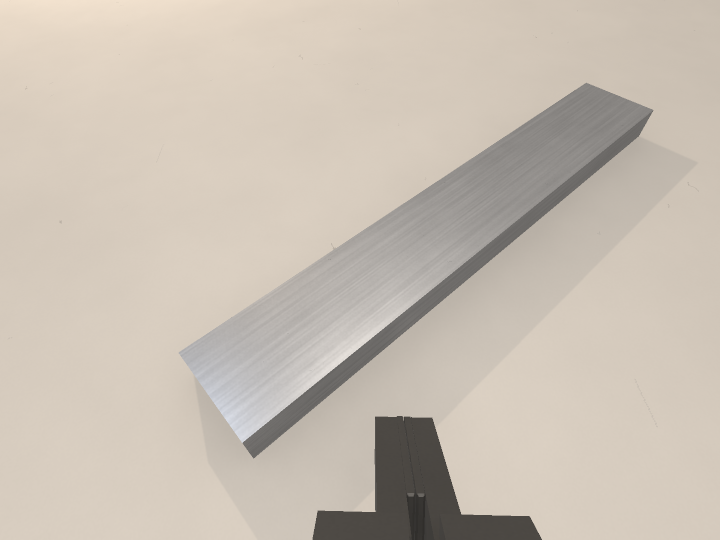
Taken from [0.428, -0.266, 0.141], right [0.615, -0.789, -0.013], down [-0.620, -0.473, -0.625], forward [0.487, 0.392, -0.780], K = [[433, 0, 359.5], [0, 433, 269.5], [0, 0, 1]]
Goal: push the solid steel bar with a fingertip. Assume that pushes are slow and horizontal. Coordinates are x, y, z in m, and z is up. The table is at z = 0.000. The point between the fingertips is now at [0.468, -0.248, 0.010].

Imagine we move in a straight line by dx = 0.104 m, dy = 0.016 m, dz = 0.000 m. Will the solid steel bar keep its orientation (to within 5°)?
Yes
